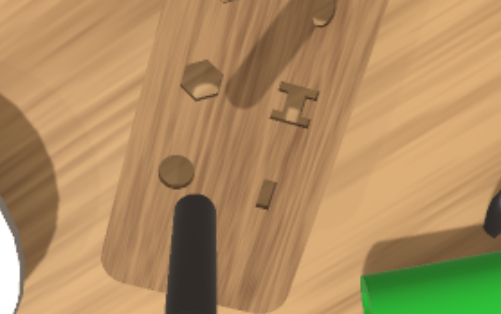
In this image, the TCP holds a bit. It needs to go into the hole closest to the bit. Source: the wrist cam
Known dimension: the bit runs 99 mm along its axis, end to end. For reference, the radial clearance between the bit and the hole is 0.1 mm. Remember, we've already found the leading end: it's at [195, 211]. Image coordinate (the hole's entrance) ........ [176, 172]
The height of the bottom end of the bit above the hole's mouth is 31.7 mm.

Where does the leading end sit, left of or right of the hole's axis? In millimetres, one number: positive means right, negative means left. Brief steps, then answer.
Leading end at [195, 211], hole at [176, 172]
Gap along the axis ≈ 31.7 mm
Pushed straight in, it lands at [196, 158]
Its miss has a component of 19.0 px right
Scale that way ≈ 4.11 px/mm
Offset = 19.0 / 4.11 = 4.6 mm
Answer: +4.6
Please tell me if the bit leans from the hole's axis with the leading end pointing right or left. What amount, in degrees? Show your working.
Leading end at [195, 211]
30 mm back along its center line: [192, 288]
If it were straight, that would be at [193, 280]
The difference has a component of 1.1 px left
At about 5.81 px/mm, that's 1.1 / 5.81 = 0.2 mm
Its rear end leans asin(0.2 / 30) = 0° that way
Answer: 0°
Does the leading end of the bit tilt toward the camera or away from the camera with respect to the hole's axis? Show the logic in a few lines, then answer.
Leading end at [195, 211]
30 mm back along its center line: [192, 288]
If it were straight, that would be at [193, 280]
The difference has a component of 7.2 px away from the camera
At about 5.09 px/mm, that's 7.2 / 5.09 = 1.4 mm
Its rear end leans asin(1.4 / 30) = 3° that way, so its leading end points toward the camera
Answer: toward
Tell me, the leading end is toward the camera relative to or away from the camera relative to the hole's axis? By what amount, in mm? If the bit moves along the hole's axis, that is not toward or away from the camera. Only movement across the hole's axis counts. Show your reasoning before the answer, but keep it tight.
Leading end at [195, 211], hole at [176, 172]
Gap along the axis ≈ 31.7 mm
Pushed straight in, it lands at [196, 158]
Its miss has a component of 14.7 px toward the camera
Scale that way ≈ 3.86 px/mm
Offset = 14.7 / 3.86 = 3.8 mm
Answer: toward, 3.8 mm
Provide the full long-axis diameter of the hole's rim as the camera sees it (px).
37 px
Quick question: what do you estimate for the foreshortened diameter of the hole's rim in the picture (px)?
34 px
